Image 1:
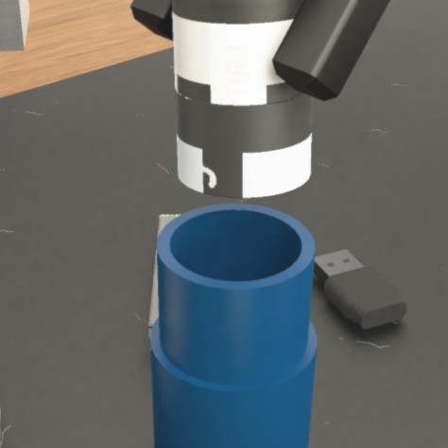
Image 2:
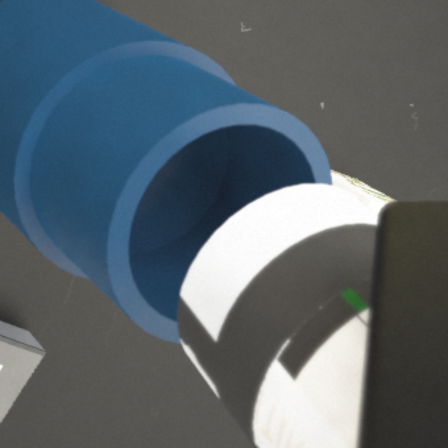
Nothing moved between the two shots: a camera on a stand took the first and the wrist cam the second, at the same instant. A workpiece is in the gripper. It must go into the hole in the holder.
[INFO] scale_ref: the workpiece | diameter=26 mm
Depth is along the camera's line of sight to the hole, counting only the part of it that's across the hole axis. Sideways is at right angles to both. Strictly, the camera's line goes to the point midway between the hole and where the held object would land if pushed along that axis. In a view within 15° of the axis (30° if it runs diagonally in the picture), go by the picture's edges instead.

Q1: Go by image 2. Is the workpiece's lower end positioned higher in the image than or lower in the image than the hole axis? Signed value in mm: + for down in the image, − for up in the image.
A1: 1.7
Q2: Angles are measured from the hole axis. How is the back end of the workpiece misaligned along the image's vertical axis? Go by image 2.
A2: Tilted down
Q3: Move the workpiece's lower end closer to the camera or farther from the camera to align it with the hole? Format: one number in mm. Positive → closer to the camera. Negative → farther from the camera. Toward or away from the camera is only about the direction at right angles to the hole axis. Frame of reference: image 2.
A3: -1.2
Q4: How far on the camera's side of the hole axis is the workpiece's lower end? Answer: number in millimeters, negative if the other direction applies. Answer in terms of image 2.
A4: 1.2
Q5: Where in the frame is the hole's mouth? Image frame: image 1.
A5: [235, 243]
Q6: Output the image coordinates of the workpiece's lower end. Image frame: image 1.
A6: [243, 174]
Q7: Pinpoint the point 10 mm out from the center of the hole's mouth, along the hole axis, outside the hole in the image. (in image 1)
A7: [236, 201]
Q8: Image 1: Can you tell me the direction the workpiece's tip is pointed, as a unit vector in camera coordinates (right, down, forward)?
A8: [0.03, 0.89, 0.45]
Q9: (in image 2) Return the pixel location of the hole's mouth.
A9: [229, 226]
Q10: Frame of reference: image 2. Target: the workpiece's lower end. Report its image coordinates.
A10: [282, 283]
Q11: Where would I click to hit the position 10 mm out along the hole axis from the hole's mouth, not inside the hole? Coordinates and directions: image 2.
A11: [272, 257]
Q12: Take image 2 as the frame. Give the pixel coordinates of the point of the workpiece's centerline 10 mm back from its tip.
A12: [327, 333]
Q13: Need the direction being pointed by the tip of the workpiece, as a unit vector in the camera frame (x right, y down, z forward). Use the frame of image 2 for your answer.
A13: [-0.57, -0.43, 0.70]
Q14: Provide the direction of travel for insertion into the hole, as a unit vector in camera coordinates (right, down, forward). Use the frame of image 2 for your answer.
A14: [-0.63, -0.31, 0.71]
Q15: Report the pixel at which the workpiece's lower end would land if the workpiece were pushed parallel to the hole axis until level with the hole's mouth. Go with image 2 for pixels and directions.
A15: [214, 233]
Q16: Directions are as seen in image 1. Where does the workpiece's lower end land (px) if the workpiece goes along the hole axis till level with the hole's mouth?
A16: [242, 239]
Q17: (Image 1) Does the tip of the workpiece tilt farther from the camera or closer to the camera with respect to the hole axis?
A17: closer
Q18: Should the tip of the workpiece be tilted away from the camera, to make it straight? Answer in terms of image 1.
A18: Yes
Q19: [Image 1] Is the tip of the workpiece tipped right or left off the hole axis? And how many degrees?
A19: 2 degrees right
